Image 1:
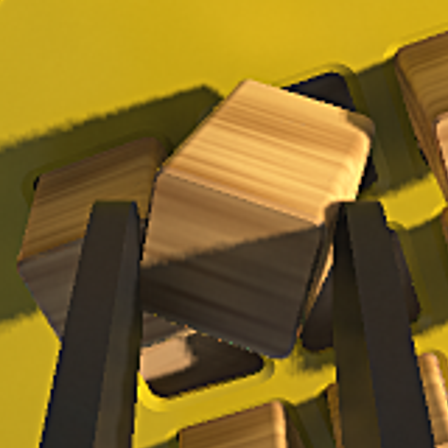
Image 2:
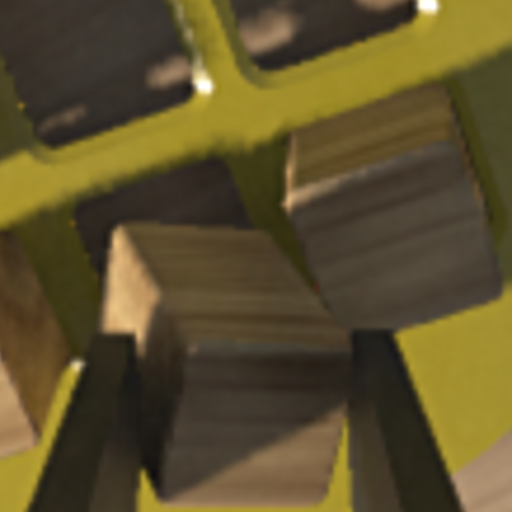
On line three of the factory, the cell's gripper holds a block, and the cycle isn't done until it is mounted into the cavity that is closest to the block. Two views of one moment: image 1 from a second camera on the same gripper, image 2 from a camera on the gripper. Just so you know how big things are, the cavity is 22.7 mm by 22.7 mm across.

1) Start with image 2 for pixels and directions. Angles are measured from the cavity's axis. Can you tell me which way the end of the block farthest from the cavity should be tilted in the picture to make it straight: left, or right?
Left
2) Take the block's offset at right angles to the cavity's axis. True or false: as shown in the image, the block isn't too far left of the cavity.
True
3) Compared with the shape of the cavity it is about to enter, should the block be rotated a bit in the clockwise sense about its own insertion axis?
No
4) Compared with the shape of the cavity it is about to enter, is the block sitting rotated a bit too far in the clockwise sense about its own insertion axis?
Yes
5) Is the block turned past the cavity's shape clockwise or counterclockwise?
clockwise
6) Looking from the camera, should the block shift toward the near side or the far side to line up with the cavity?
Near side
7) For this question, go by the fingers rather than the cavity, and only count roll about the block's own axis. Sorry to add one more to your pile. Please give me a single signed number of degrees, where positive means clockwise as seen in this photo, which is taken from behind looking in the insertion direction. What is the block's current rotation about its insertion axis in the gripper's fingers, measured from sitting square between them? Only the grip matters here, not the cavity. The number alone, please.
12
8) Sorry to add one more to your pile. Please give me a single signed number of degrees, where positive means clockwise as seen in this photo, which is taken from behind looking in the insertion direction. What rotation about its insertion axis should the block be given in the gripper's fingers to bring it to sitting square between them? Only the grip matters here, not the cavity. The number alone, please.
-12
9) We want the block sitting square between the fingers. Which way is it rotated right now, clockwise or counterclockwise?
Right now it's rotated clockwise, by 12°.
